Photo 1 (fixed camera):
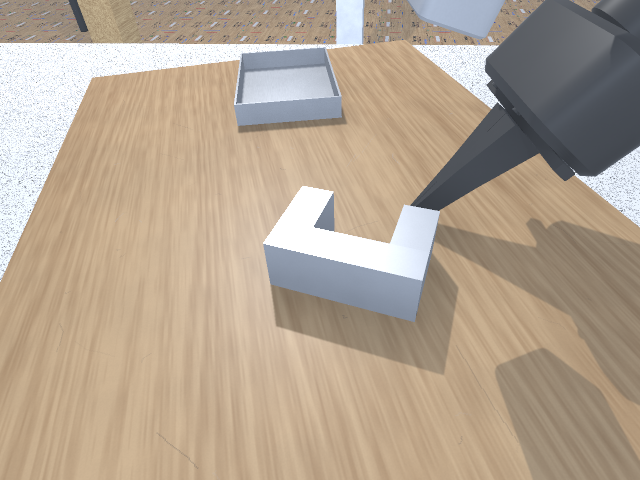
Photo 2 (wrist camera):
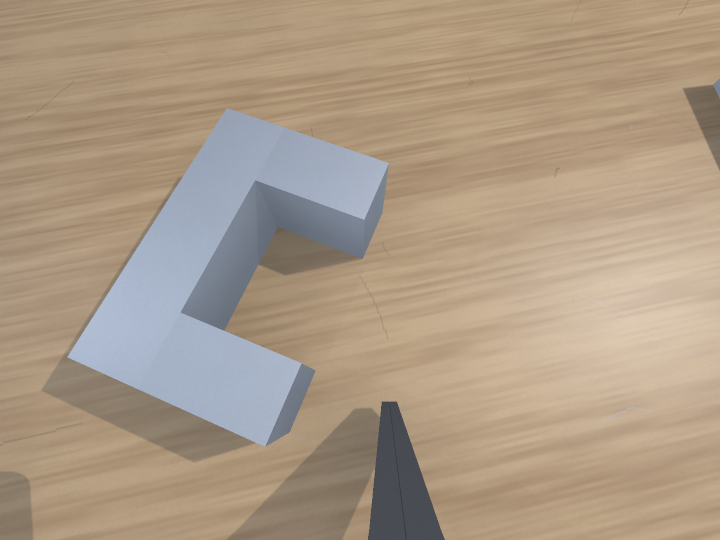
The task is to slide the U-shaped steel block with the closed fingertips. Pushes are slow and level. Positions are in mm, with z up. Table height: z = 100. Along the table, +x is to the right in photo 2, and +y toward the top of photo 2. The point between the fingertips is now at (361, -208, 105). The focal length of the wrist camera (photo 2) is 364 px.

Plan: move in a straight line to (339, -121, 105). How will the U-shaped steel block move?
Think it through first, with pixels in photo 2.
The push goes from (388, 414) to (327, 184).
In photo 2, it goes mostly up.
The center of mass is at (244, 264). Projected to the push's height, it's at (254, 275).
The push's line passes right of the center of mass.
Pushing up, right of the center of mass, turns it counterclockwise.
Answer: It slides, and turns counterclockwise by about 30° (seen from above).

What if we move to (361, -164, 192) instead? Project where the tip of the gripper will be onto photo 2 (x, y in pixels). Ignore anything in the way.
(430, 114)

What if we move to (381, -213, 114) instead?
(456, 436)

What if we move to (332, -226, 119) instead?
(286, 488)
